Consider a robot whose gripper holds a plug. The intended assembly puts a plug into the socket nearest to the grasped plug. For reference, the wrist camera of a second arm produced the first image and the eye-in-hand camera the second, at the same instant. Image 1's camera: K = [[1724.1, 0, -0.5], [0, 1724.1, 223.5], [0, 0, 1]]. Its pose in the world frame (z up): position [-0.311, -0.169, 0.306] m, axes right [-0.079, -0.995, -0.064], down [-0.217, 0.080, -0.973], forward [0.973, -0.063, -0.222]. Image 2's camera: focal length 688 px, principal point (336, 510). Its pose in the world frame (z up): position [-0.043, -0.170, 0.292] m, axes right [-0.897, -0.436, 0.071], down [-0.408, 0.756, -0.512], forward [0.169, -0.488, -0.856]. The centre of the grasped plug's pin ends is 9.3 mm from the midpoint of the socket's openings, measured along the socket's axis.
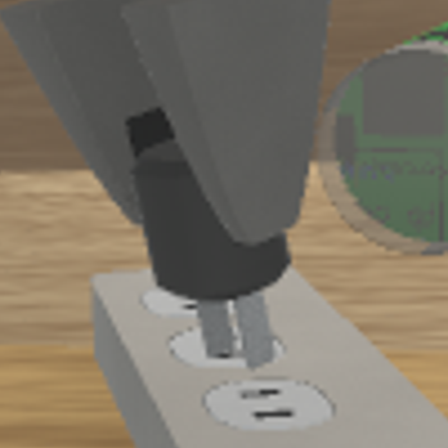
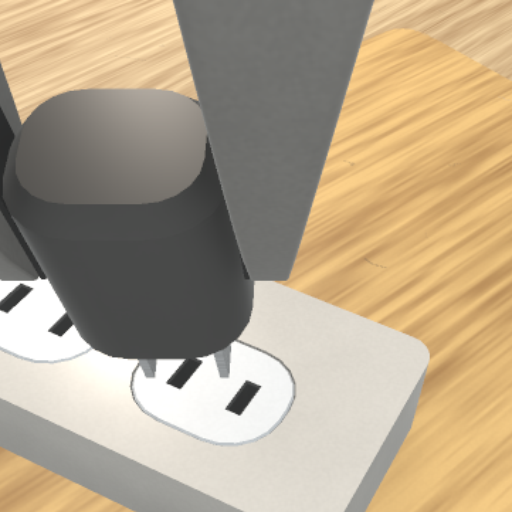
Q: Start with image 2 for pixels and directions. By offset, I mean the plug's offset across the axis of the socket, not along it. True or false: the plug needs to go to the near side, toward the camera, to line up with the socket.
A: False
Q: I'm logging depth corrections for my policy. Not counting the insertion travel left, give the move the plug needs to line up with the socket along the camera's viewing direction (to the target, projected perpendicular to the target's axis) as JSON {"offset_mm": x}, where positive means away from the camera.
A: {"offset_mm": 2.8}
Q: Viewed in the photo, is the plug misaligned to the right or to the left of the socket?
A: Left
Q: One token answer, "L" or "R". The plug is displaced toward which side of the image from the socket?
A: L
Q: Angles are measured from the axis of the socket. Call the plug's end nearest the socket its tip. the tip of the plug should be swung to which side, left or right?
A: left
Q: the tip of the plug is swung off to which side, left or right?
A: right
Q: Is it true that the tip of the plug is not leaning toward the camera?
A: Yes
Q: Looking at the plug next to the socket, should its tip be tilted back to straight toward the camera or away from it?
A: Its tip should be tilted back toward the camera.
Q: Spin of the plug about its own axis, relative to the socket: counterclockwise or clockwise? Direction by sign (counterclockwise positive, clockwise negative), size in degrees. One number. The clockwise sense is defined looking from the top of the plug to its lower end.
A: 26
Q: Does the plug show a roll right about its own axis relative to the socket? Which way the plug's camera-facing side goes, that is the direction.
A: yes
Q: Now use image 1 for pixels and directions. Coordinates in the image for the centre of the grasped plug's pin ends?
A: (241, 358)
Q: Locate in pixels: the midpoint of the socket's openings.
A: (267, 403)
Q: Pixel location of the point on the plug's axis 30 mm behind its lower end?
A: (209, 215)
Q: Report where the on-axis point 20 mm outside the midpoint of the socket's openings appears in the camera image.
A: (264, 306)
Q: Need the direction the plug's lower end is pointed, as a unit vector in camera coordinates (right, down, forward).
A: [0.24, 0.94, 0.24]
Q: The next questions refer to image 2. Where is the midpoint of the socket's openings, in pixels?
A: (213, 384)
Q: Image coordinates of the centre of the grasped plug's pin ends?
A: (189, 363)
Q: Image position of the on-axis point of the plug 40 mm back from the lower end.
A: (123, 174)
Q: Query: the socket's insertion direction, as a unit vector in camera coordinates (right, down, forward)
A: [-0.07, 0.51, 0.86]
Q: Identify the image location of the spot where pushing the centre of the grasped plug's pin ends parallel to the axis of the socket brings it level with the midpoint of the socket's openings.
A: (195, 398)
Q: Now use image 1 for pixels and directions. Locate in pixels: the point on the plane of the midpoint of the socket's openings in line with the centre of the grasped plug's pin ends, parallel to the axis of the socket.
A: (243, 403)
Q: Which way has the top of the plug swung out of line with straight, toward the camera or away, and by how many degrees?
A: Toward the camera, 3°
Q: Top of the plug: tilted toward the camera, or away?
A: Toward
